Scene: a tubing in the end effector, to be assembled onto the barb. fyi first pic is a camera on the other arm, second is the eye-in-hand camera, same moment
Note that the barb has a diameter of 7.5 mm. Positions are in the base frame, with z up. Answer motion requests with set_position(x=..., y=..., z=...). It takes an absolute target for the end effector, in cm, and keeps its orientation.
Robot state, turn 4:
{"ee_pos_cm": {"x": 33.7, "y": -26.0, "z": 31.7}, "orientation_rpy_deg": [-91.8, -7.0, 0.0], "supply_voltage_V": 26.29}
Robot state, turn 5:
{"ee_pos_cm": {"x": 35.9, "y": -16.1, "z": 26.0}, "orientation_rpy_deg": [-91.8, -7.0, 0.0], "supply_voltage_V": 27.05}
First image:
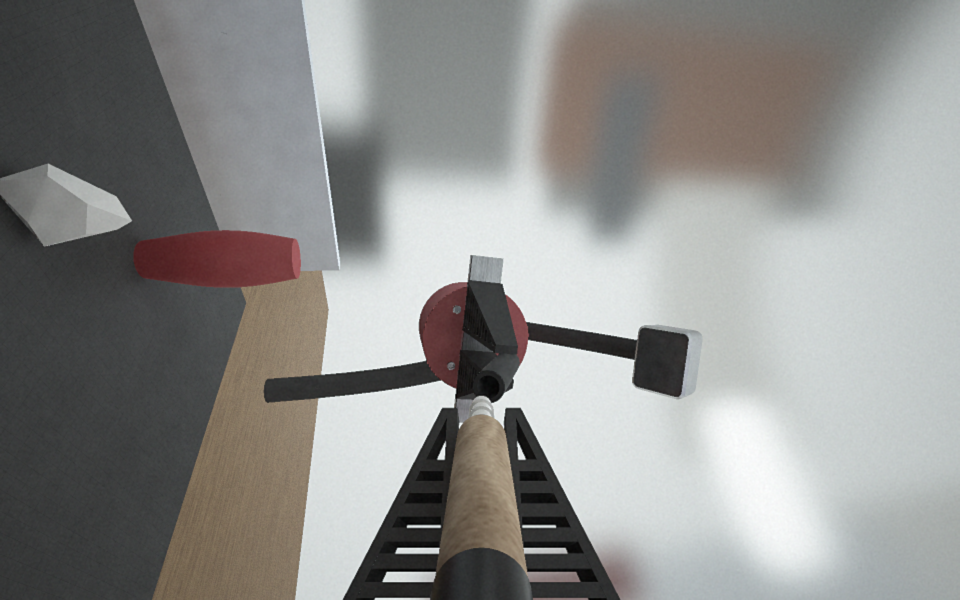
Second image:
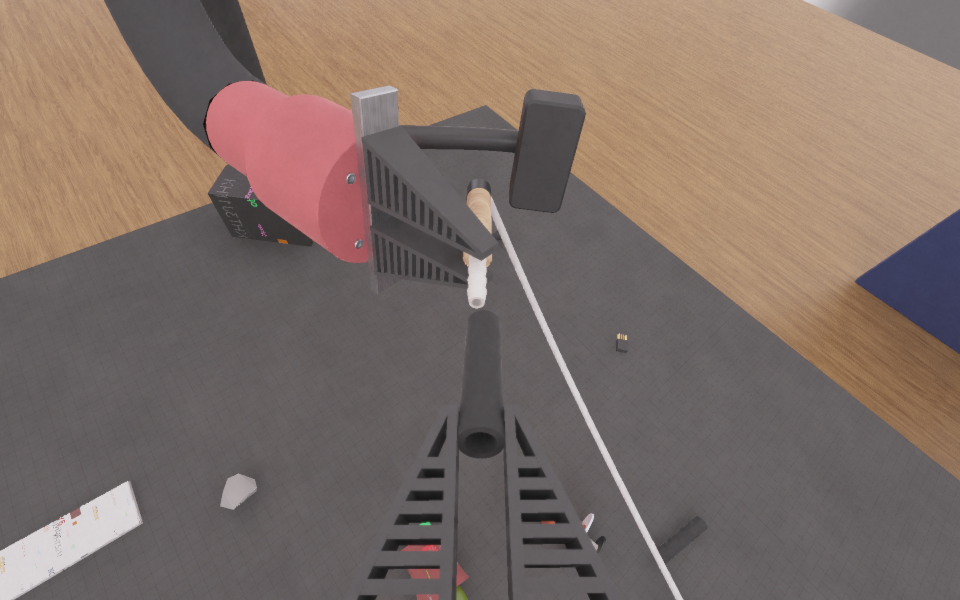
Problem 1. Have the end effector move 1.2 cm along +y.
set_position(x=35.9, y=-14.9, z=26.0)
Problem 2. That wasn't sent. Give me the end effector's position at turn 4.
{"x": 33.7, "y": -26.0, "z": 31.7}
